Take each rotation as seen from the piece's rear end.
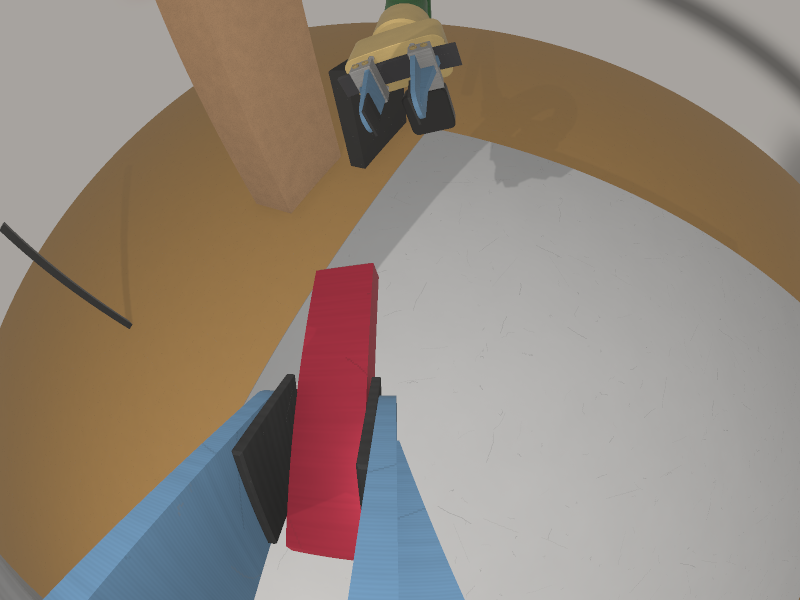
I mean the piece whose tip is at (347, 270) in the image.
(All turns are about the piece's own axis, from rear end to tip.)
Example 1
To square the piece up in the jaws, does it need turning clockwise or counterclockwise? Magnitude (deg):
11° clockwise

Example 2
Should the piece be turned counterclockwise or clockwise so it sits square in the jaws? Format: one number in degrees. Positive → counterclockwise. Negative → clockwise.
-11

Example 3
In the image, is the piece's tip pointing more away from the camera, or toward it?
Away
